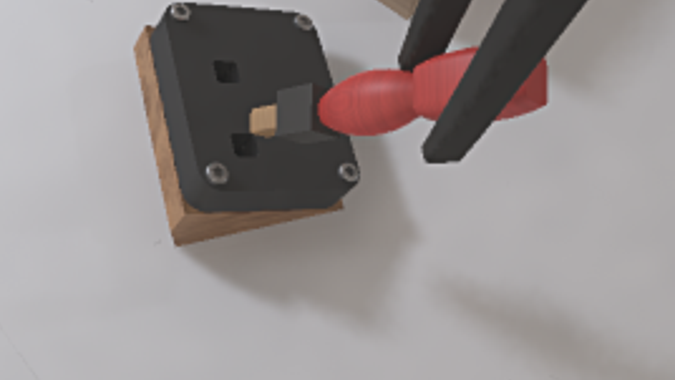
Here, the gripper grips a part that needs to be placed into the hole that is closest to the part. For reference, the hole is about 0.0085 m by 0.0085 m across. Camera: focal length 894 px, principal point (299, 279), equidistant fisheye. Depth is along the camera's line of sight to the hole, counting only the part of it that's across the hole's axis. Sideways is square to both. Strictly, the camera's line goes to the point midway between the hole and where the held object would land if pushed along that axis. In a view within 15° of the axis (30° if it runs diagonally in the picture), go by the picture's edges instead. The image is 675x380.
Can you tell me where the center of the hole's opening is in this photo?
(245, 144)
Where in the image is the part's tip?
(259, 123)
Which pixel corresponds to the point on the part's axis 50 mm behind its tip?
(395, 98)
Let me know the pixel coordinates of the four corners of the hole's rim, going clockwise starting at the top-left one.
(229, 132), (254, 133), (260, 156), (235, 156)
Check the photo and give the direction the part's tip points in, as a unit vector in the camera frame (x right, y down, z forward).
[-0.74, 0.01, 0.68]
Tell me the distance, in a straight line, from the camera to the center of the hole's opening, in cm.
27.7 cm
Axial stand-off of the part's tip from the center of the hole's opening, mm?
13.7 mm
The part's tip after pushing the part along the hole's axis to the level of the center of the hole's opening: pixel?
(240, 145)
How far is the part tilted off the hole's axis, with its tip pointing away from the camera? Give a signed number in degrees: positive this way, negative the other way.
3
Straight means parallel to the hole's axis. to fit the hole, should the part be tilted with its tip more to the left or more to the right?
right
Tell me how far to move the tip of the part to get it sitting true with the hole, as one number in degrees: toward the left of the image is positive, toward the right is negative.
-27°
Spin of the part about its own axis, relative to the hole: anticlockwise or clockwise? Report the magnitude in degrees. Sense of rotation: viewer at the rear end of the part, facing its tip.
Unclear from this view: somewhere between 12° clockwise and 20° anticlockwise. A closer look or another angle would help.
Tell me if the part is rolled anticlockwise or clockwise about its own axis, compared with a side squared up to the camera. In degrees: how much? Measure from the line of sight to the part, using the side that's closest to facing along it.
Unclear from this view: probably between 27° clockwise and 5° anticlockwise. I'd look again from closer, or from another side.
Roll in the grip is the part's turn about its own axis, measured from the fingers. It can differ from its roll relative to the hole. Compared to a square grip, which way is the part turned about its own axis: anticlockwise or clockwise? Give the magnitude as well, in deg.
Hard to tell from this view: probably between 13° clockwise and 19° anticlockwise. I'd look again from closer, or from another side.
